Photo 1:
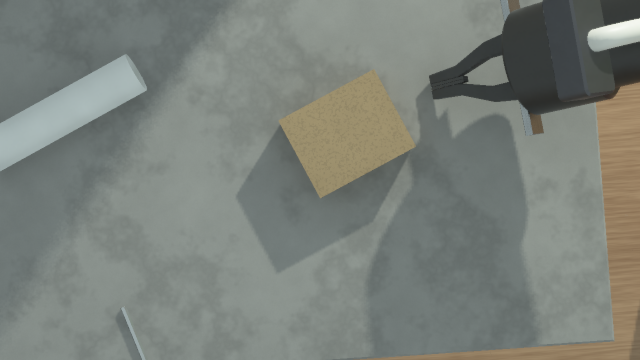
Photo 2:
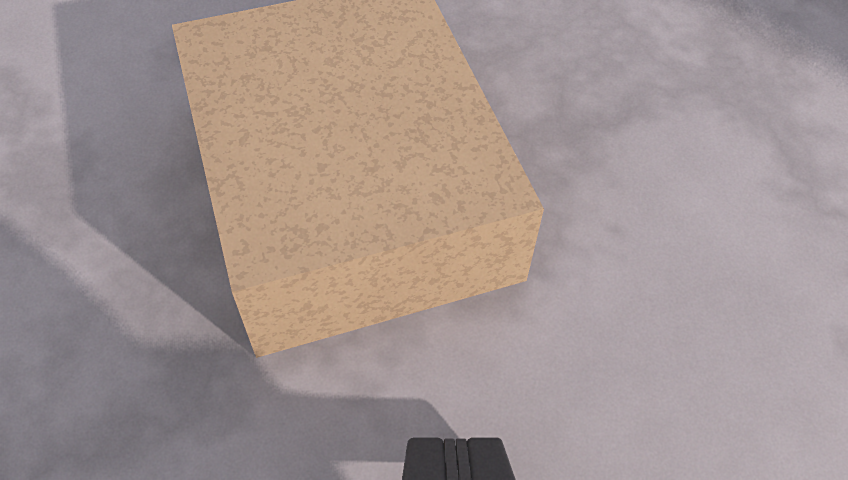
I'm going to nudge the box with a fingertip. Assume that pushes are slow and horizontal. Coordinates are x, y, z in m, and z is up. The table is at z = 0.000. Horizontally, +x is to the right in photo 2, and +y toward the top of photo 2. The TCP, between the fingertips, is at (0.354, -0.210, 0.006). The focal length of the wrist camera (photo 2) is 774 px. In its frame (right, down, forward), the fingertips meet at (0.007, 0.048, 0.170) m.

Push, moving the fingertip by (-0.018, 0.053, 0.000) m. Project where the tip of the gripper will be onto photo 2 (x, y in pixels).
(382, 254)

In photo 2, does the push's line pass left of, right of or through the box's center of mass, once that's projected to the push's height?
Through it

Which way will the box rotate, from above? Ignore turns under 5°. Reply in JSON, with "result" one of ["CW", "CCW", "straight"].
{"result": "straight"}

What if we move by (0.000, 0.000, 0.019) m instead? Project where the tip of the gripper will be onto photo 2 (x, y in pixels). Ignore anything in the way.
(459, 424)
